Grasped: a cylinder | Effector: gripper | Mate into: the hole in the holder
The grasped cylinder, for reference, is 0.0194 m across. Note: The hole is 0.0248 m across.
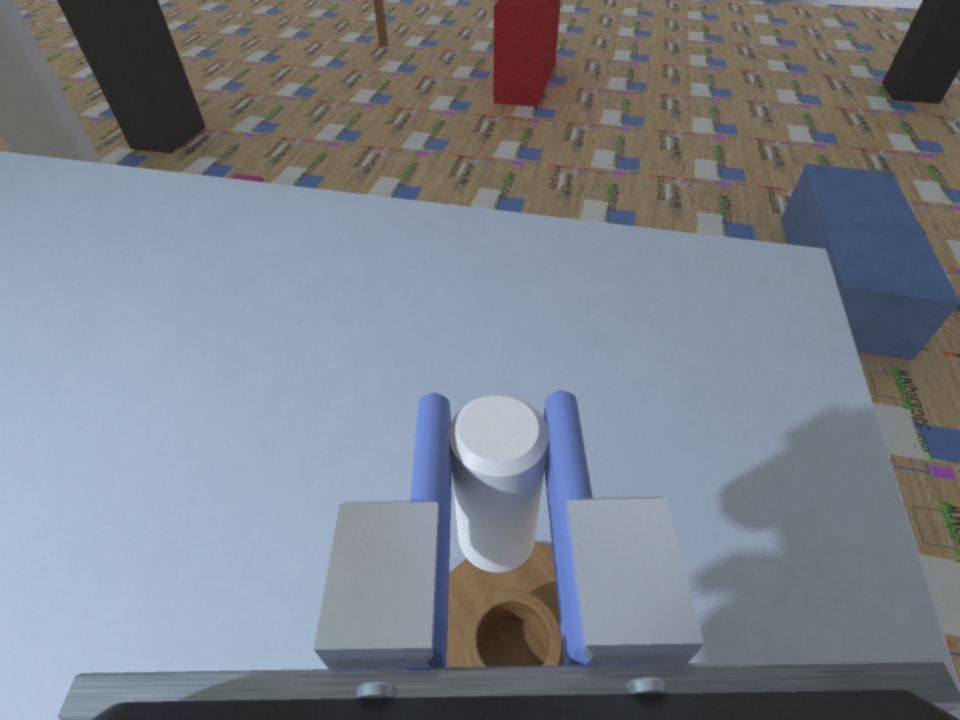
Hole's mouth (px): [513, 638]
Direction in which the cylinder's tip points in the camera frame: [0.01, 0.68, 0.73]
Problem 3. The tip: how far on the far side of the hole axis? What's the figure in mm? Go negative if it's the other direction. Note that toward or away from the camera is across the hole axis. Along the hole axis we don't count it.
3.6
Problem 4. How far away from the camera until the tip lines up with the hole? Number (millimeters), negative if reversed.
-3.6
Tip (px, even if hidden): [496, 537]
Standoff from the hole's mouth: 67.4 mm
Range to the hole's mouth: 21.1 cm
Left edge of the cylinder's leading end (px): [466, 535]
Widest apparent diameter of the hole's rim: 79 px
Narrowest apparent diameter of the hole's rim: 72 px
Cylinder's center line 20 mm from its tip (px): [497, 498]
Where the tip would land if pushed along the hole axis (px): [495, 625]
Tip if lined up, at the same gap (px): [521, 553]
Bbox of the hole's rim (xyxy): [476, 600, 549, 679]
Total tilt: 0°
